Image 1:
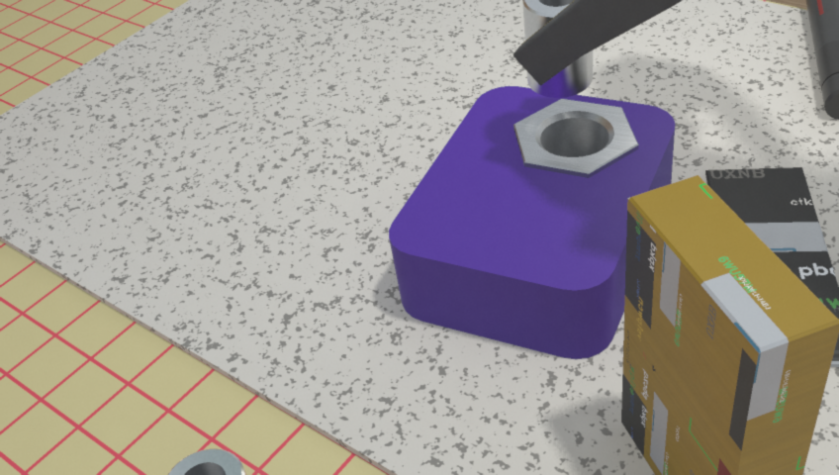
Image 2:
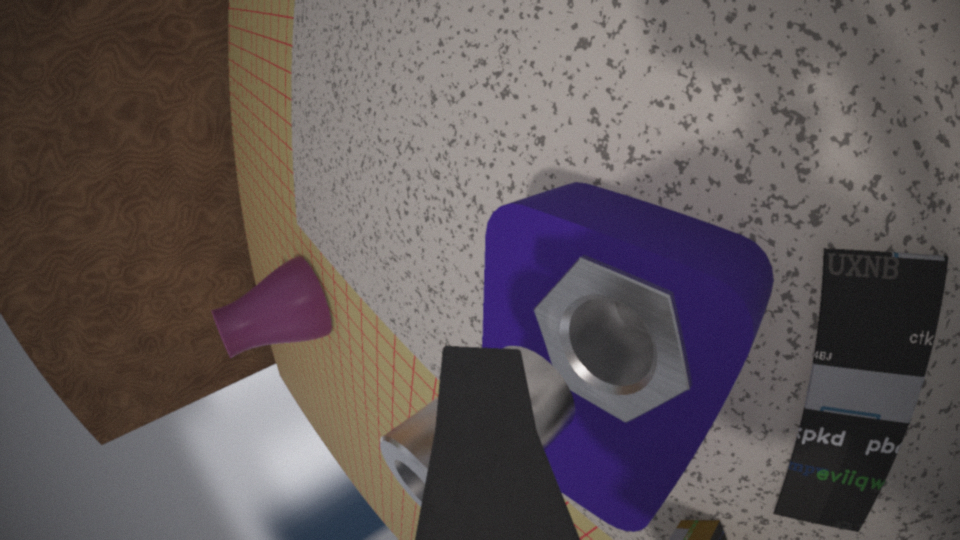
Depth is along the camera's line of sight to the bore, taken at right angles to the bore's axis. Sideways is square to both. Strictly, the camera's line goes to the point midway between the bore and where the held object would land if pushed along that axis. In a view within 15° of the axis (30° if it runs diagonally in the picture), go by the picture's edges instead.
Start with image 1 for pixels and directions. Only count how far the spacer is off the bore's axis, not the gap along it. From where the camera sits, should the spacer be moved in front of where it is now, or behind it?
in front

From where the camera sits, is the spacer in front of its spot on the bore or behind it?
behind

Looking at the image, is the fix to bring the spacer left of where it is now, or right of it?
The fix is to bring it right.

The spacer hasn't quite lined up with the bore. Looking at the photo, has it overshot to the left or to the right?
It has overshot to the left.

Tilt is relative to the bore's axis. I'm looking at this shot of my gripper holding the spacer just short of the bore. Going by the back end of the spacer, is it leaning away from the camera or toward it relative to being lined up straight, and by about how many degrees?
Toward the camera, 4°

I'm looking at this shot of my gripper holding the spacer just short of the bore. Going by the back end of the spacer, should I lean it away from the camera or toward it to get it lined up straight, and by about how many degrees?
Away from the camera, 4°
